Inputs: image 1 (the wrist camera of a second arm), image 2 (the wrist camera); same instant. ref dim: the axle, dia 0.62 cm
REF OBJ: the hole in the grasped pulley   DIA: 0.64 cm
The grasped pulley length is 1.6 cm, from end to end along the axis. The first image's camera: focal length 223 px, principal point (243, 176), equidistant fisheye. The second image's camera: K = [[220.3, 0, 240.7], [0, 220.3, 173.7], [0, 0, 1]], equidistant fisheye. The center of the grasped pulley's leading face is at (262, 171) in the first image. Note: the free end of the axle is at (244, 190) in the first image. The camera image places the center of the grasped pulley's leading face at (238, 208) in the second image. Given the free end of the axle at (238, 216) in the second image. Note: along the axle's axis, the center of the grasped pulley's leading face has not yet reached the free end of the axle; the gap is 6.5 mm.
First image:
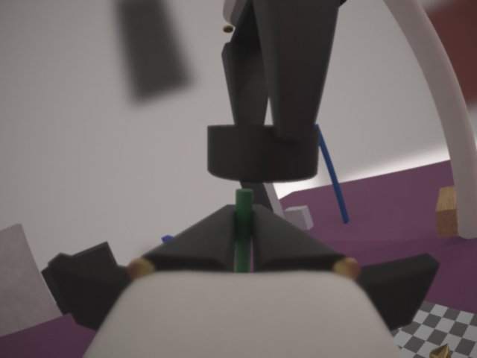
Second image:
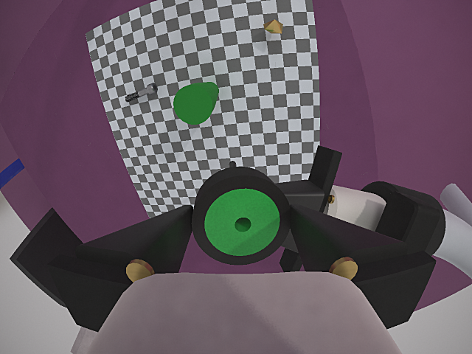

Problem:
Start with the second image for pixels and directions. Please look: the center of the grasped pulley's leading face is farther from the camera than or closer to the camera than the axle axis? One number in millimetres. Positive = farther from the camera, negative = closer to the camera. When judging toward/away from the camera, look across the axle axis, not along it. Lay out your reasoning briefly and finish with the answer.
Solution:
The second image: leading end at (238, 208), axle at (238, 216)
The first image: leading end at (262, 171), axle at (244, 190)
Let g be the gap along the axis, d the offset away from the second image's camera, and s the offset to the right in the second image
s ≈ 0.1 mm
In the second image it looks -3.5 mm out along the axis: 0.41 g + 0.91 d = -3.5
In the first image it looks 6.8 mm out along the axis: 0.98 g - 0.06 d - 0.17 s = 6.8
Solving: g = 6.5 mm, d = -6.8 mm
Answer: -6.8
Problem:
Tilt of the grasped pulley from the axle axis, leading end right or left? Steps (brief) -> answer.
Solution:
Leading end at (238, 208)
10 mm back along its center line: (240, 218)
If it were straight, that would be at (239, 217)
The difference has a component of 1.6 px right
At about 2.43 px/mm, that's 1.6 / 2.43 = 0.7 mm
Its tail end leans asin(0.7 / 10) = 4° that way, so its leading end points left
Answer: Left
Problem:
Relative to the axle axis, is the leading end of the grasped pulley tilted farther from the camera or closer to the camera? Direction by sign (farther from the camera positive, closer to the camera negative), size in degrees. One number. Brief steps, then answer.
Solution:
Leading end at (238, 208)
10 mm back along its center line: (240, 218)
If it were straight, that would be at (239, 217)
The difference has a component of 0.6 px farther from the camera
At about 2.2 px/mm, that's 0.6 / 2.2 = 0.3 mm
Its tail end leans asin(0.3 / 10) = 2° that way, so its leading end points closer to the camera
Answer: -2
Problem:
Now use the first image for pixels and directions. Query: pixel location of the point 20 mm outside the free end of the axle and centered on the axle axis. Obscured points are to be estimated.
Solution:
(245, 133)
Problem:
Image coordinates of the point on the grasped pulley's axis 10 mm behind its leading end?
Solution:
(263, 143)
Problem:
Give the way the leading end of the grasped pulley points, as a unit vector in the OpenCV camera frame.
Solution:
[-0.01, 0.98, 0.19]
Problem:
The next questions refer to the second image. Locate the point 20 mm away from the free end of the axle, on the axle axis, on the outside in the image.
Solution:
(241, 236)
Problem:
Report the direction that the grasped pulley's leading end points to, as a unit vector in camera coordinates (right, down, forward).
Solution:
[-0.13, -0.25, 0.96]
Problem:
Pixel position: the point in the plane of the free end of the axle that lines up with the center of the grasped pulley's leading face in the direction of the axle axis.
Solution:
(237, 203)
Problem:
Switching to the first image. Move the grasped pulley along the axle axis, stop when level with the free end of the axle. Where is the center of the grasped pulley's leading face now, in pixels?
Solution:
(261, 189)
